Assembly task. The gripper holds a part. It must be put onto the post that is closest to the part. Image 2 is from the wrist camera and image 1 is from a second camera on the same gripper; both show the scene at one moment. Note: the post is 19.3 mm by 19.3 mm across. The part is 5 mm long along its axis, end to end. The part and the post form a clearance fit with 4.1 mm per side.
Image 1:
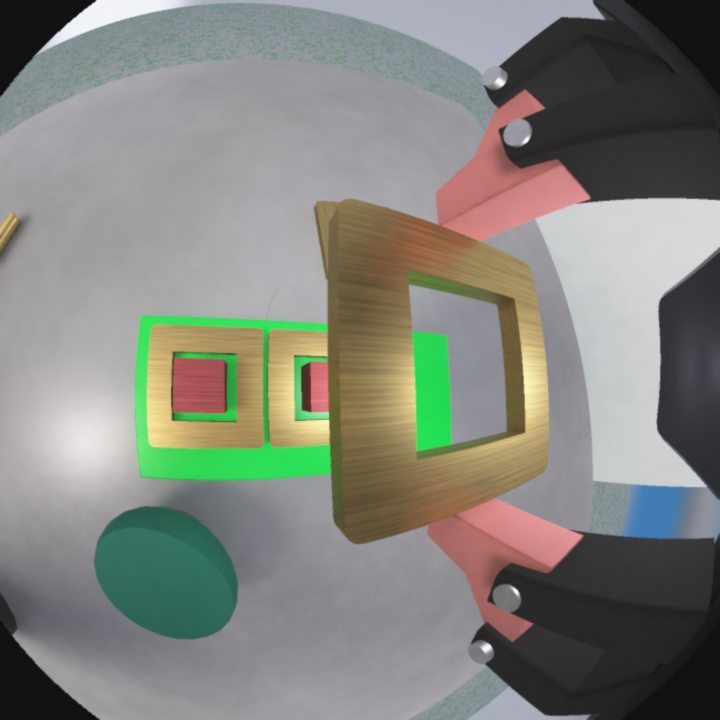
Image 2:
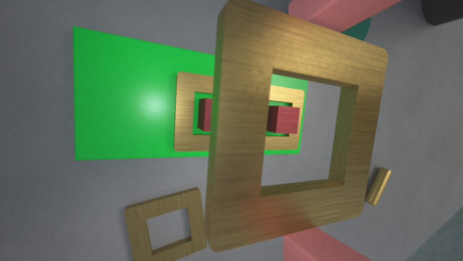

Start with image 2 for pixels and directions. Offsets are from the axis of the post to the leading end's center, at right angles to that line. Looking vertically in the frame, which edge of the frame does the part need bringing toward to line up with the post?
The top edge
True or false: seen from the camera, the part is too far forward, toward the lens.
True
